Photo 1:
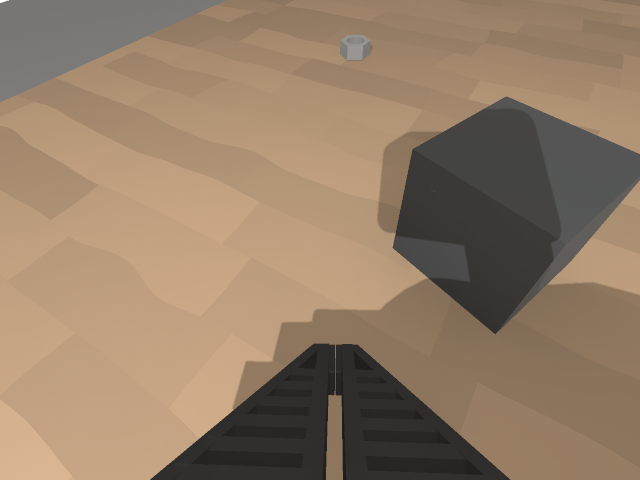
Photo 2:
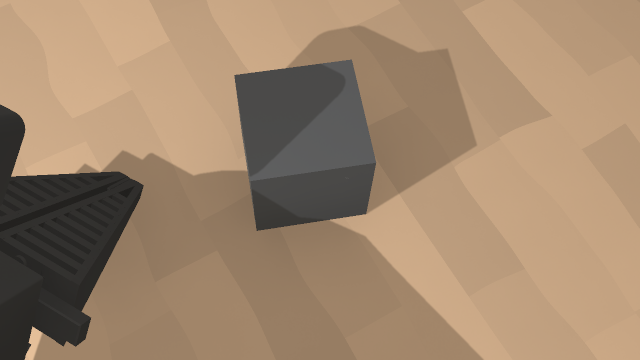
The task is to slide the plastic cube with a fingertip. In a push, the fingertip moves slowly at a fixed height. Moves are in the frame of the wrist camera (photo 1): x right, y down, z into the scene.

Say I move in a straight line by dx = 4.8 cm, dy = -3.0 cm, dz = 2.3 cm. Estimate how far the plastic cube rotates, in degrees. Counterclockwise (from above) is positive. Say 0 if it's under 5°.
0

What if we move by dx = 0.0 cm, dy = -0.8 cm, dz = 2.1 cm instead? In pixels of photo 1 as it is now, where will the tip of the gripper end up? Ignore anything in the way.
(332, 314)
